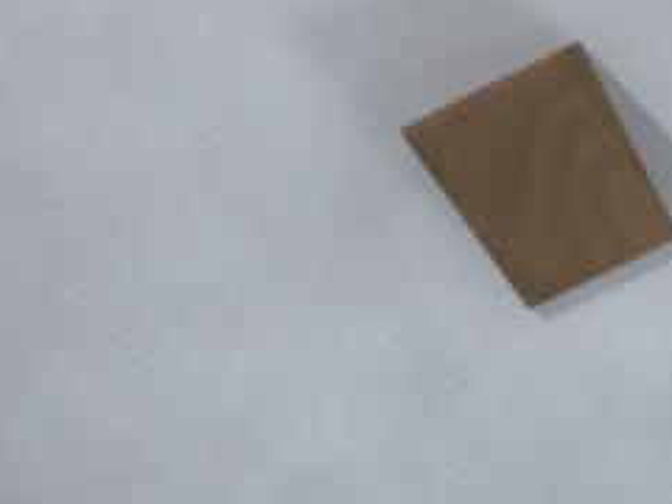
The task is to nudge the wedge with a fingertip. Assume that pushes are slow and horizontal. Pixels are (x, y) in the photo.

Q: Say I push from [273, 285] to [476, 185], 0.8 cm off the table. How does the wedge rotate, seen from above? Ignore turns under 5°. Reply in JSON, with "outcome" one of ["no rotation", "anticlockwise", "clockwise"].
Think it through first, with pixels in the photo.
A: In the photo, it goes mostly right.
The center of mass is at [535, 156].
The push's line passes through the center of mass.
Pushing right, through the center of mass, slides it with almost no turn.
Answer: {"outcome": "no rotation"}
